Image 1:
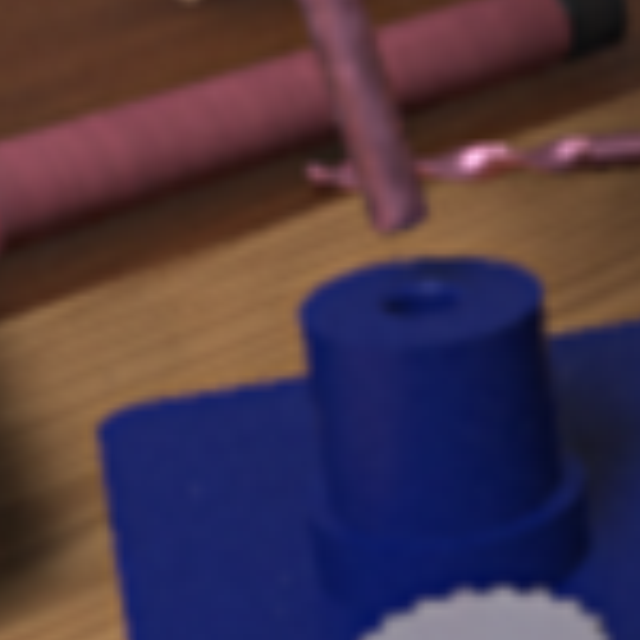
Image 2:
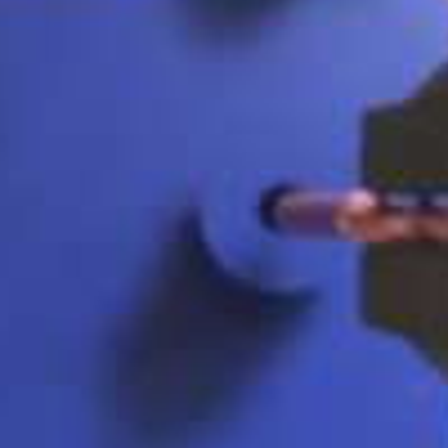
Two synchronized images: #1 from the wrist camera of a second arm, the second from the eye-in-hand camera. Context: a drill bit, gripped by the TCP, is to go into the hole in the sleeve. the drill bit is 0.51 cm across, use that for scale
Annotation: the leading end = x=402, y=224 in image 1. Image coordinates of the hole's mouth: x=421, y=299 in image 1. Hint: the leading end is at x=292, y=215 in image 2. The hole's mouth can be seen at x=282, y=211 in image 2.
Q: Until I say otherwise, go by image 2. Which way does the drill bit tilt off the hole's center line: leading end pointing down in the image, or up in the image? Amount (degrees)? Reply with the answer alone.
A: up, 6°
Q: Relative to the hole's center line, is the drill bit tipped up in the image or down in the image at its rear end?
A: down
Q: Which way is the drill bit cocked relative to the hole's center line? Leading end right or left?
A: left
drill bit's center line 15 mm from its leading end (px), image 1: x=349, y=55
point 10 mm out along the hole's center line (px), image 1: x=407, y=189
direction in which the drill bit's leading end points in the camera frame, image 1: [0.22, 0.89, 0.40]
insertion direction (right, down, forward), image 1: [0.04, 0.89, 0.46]
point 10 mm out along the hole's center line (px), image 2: x=289, y=202
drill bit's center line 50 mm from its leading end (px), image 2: x=419, y=219
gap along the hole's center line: 6.5 mm
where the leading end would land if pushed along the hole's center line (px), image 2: x=287, y=220
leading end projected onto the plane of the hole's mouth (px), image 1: x=411, y=295
